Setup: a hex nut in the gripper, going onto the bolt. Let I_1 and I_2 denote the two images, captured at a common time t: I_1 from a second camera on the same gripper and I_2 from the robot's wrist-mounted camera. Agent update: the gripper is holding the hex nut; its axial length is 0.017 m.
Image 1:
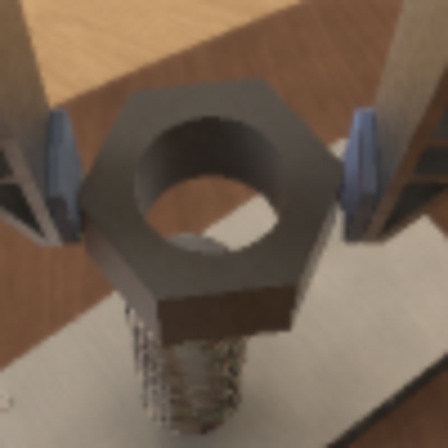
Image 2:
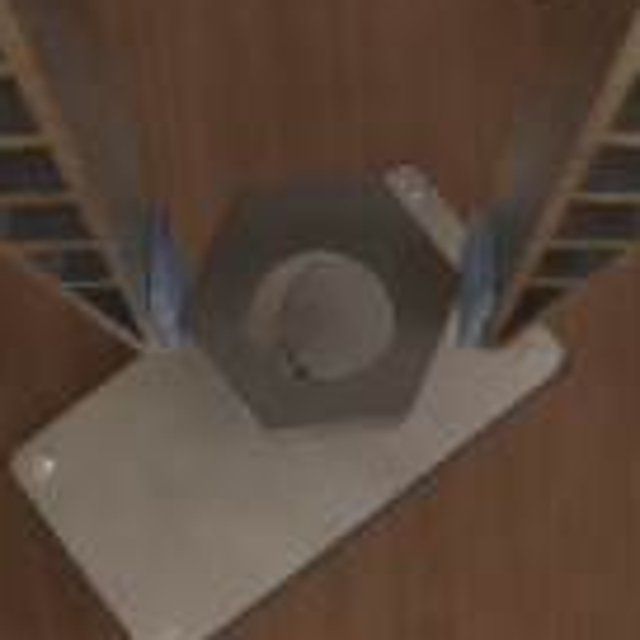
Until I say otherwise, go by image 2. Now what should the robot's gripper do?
Move the hex nut 3.6 mm right and 3.3 mm up in the image. Then guide it straight on.

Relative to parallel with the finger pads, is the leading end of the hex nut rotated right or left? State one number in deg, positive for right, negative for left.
0

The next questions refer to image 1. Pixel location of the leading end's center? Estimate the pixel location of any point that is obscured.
(211, 238)

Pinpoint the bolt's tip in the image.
(187, 287)

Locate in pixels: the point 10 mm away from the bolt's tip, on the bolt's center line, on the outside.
(186, 260)

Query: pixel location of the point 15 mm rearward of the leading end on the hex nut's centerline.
(211, 189)

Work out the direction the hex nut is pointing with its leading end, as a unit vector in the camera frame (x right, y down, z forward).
[0.02, 0.38, 0.92]

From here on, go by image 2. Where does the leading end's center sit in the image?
(320, 323)

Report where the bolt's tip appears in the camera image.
(344, 315)

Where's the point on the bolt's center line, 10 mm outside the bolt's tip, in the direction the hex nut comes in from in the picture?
(346, 301)

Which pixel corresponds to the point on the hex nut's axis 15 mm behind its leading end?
(321, 300)

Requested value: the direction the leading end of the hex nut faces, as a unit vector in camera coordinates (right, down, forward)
[0.02, 0.11, 0.99]

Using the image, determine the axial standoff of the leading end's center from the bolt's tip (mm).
10.4 mm

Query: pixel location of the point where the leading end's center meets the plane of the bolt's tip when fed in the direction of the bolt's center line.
(320, 337)

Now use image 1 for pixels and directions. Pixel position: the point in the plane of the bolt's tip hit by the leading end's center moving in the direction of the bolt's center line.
(211, 268)
